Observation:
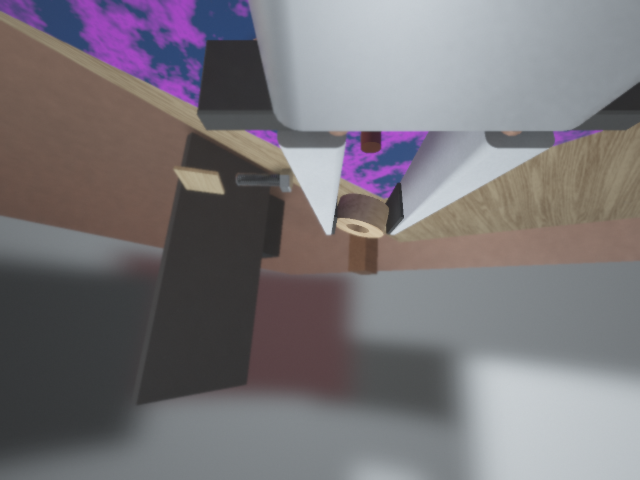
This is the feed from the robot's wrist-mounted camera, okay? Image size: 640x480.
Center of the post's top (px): [370, 147]
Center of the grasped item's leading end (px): [364, 204]
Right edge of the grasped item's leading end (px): [389, 210]
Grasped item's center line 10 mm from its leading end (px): [359, 223]
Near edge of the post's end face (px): [371, 141]
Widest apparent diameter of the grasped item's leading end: 51 px
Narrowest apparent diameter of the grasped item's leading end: 19 px
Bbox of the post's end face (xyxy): [360, 141, 381, 153]
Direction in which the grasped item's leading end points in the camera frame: [0.29, -0.93, 0.21]
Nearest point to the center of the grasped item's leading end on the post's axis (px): [369, 206]
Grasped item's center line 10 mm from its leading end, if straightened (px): [363, 223]
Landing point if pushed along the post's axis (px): [365, 145]
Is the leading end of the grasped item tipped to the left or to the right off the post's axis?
Right
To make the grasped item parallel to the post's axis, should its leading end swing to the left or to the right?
Left
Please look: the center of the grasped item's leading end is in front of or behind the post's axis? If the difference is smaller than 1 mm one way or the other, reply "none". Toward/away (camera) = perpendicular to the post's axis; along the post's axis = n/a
In front
